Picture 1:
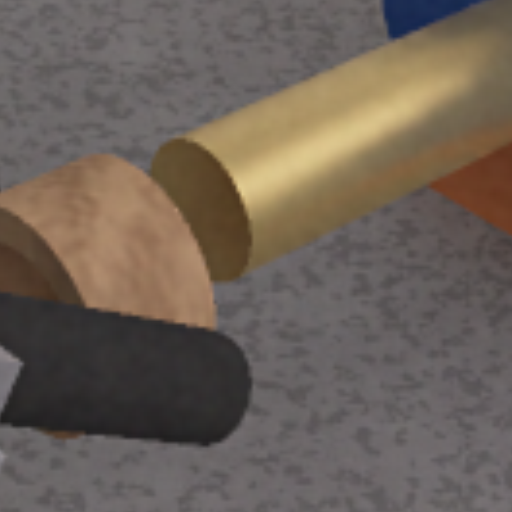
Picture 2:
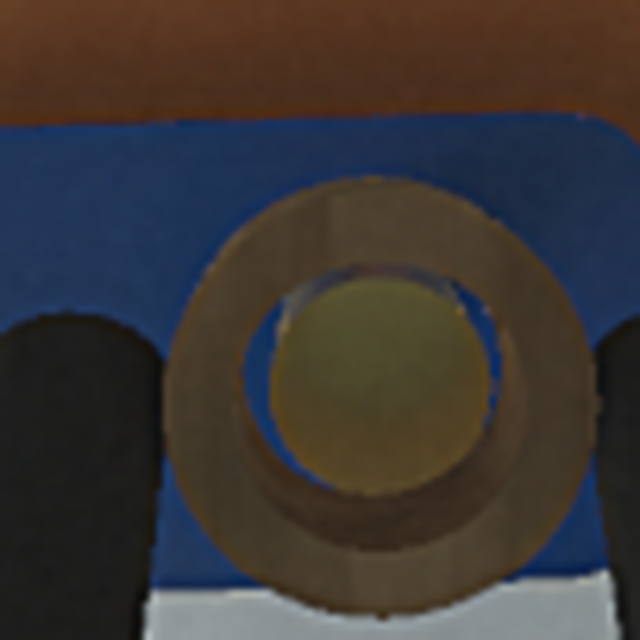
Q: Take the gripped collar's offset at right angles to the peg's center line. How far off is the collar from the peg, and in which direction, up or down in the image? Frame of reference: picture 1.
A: 3 mm down

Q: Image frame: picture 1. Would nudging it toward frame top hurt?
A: No

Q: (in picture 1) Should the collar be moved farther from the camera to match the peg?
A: No

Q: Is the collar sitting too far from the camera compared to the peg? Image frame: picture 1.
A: Yes

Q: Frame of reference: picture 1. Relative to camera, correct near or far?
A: Near
